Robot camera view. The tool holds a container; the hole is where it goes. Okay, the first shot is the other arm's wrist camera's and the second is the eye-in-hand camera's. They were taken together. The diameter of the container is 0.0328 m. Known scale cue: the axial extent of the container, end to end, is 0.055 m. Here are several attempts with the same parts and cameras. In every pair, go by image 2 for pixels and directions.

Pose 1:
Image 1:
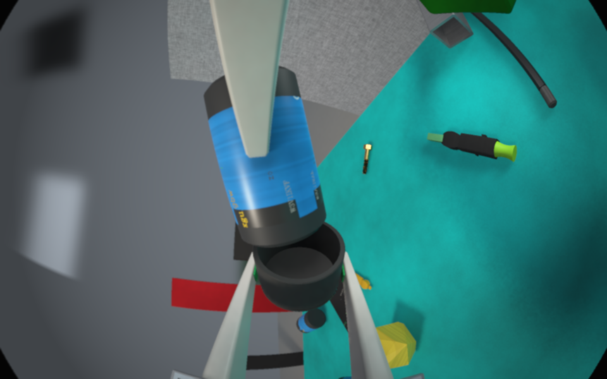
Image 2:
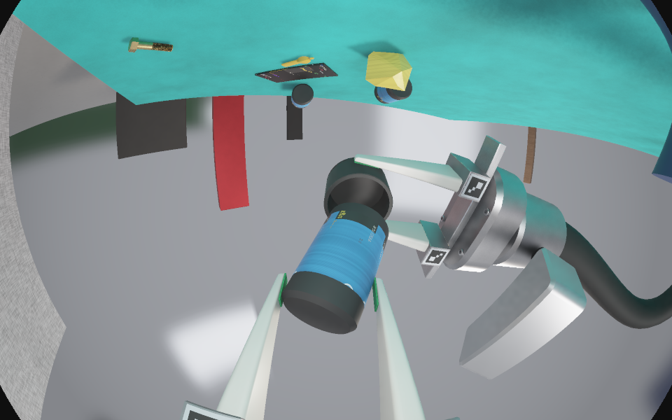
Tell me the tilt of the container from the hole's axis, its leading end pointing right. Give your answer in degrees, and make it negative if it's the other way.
21
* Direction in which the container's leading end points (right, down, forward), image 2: [0.37, -0.63, 0.69]

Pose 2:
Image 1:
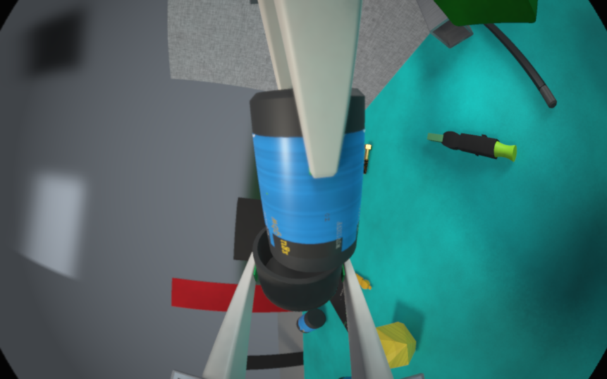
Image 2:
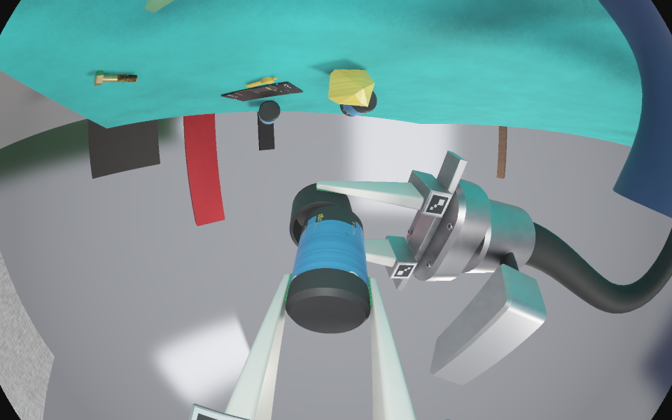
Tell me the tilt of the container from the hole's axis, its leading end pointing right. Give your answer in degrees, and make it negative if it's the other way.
7
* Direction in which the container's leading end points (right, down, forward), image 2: [0.03, -0.55, 0.83]

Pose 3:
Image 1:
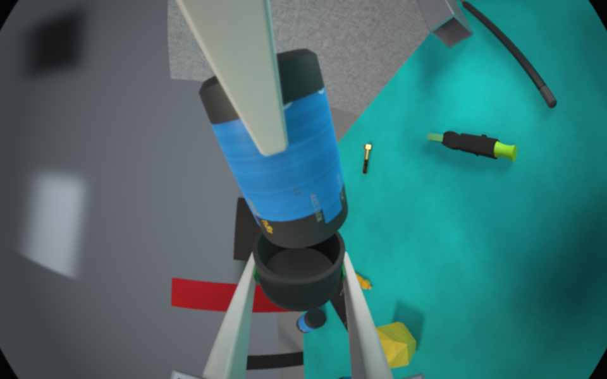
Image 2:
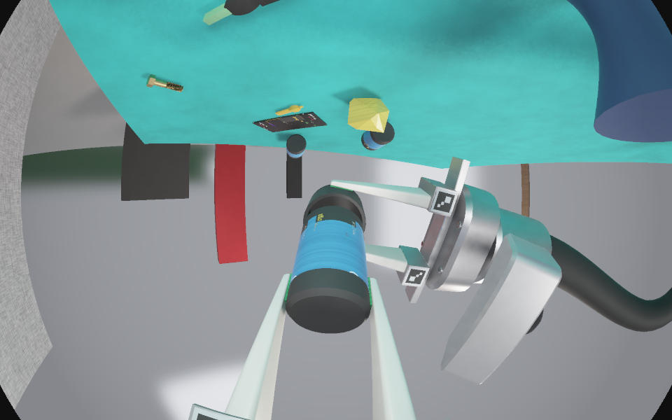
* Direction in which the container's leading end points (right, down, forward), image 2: [0.03, -0.55, 0.83]

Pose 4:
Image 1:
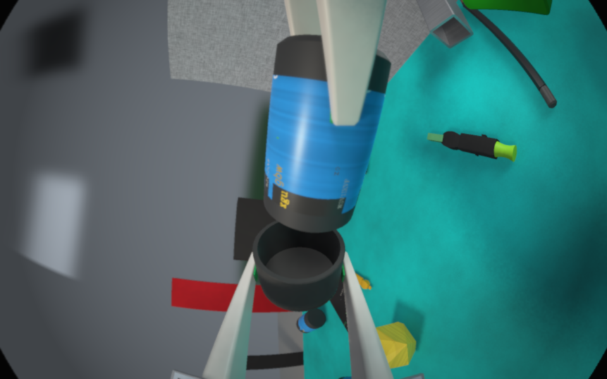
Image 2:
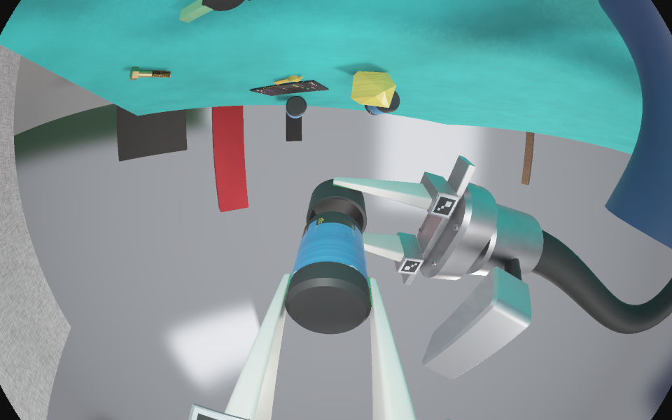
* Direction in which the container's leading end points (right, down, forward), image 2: [0.03, -0.43, 0.90]
